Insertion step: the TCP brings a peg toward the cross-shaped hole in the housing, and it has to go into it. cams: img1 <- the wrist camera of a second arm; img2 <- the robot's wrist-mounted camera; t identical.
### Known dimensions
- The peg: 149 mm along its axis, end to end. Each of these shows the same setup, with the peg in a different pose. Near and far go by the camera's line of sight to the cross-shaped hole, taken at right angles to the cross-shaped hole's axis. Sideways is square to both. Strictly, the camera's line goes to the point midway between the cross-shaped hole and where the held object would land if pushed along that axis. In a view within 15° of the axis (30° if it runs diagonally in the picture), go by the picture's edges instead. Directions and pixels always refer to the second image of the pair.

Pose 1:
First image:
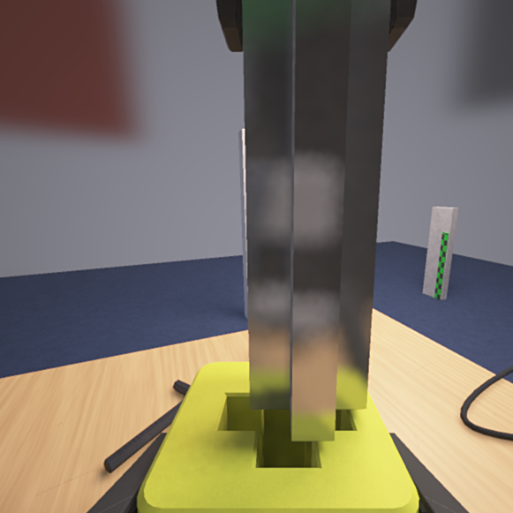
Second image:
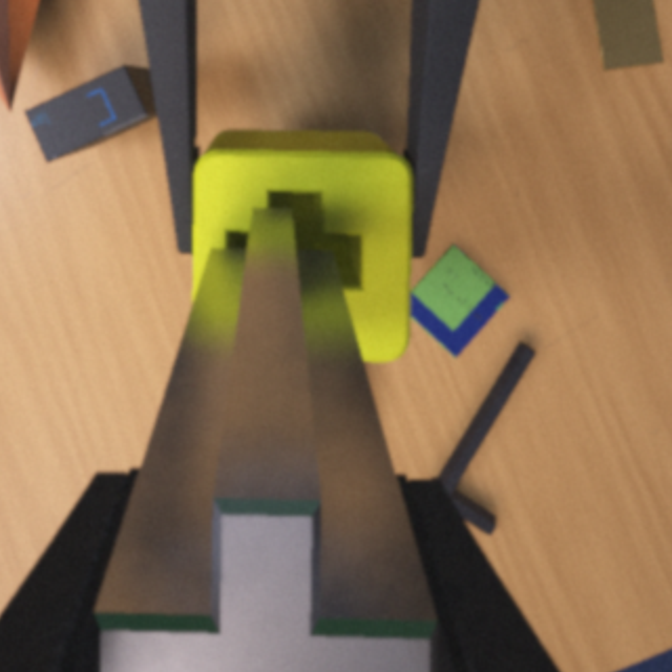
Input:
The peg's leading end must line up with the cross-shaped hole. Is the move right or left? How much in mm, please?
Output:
8.2 mm right

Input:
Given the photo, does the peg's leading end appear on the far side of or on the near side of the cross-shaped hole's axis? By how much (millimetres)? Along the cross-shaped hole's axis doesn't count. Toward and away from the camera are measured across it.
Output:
1.5 mm to the far side

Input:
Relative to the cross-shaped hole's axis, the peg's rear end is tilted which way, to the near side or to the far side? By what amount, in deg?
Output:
0°
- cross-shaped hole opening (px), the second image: (294, 259)

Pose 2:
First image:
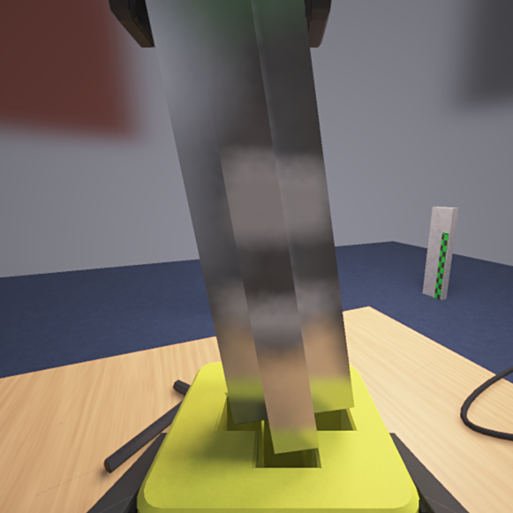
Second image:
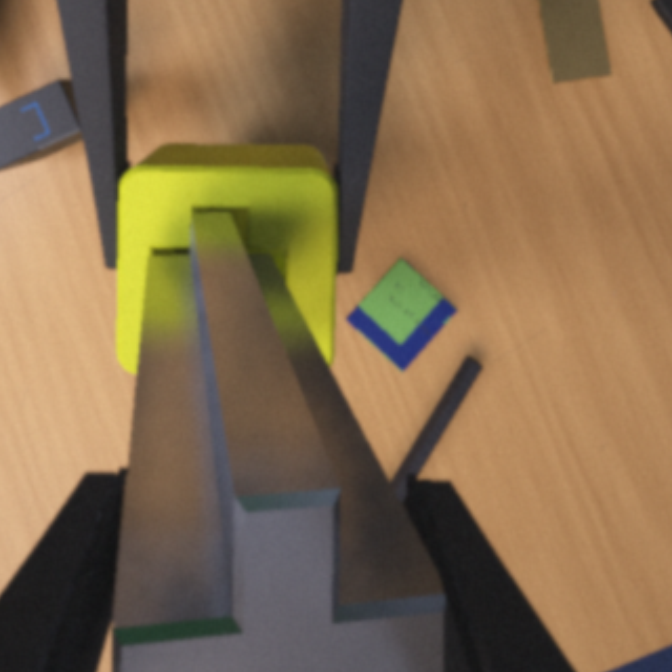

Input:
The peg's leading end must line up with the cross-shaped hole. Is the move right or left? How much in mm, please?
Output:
3.5 mm right

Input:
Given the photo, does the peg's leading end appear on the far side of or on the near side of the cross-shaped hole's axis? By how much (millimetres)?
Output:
1.1 mm to the near side

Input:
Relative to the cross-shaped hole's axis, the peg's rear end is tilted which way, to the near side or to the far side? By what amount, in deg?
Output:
3° to the near side
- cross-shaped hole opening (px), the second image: (219, 276)

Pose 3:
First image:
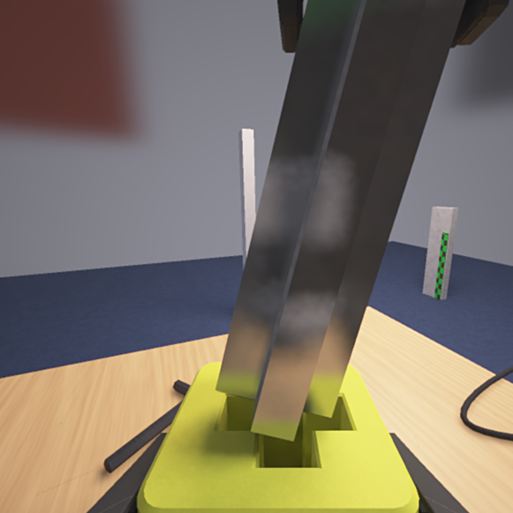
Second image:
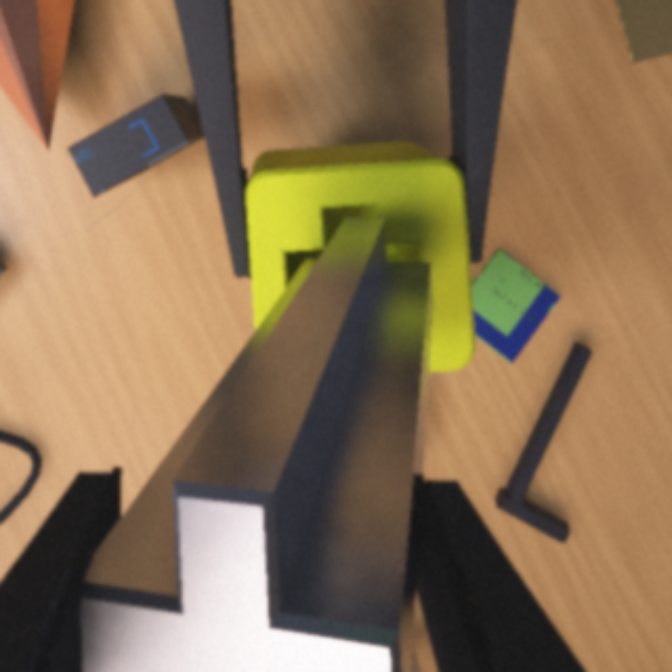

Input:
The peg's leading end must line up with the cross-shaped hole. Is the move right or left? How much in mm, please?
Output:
4.0 mm left
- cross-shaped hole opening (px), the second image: (354, 274)

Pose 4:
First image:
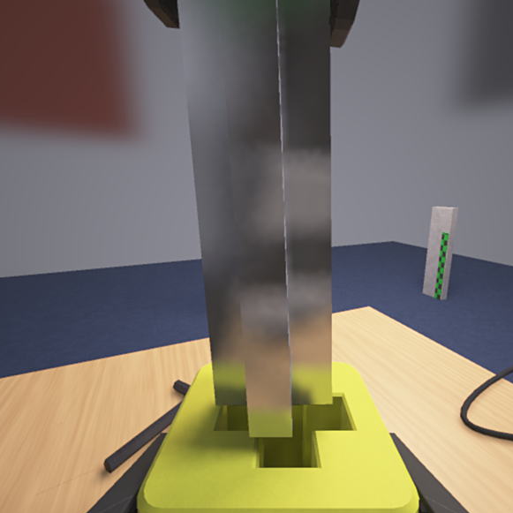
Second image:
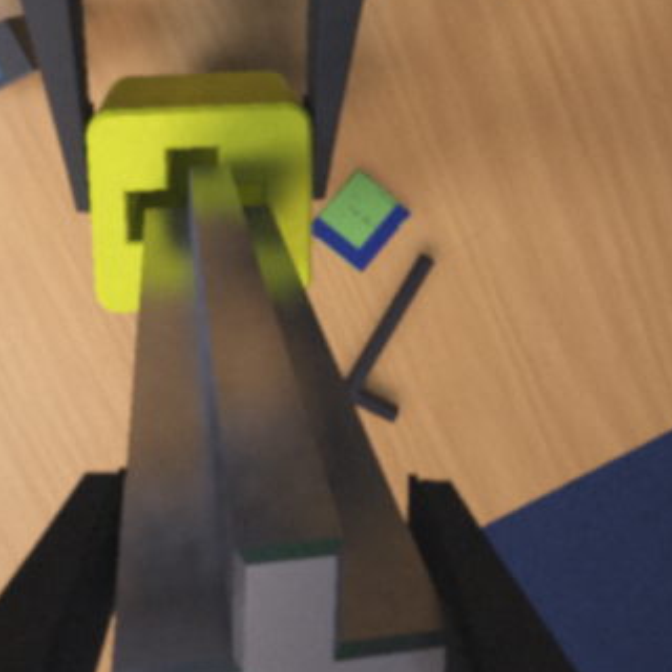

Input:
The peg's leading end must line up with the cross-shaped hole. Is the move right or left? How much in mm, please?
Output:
3.8 mm left

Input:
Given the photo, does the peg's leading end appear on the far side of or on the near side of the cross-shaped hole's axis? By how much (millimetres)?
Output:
2.1 mm to the far side

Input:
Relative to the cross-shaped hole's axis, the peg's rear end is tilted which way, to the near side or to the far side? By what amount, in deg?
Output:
1° to the near side
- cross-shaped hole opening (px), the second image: (196, 213)
